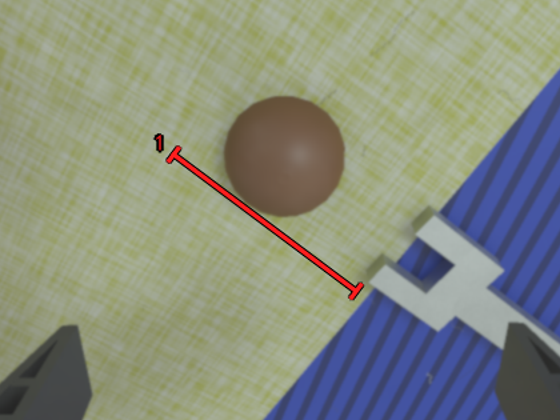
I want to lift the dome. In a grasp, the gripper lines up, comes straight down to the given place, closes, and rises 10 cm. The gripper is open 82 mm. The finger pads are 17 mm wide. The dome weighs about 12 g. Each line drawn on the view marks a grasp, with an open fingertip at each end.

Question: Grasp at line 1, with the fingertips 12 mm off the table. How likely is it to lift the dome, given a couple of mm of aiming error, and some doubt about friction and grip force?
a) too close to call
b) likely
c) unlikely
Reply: c
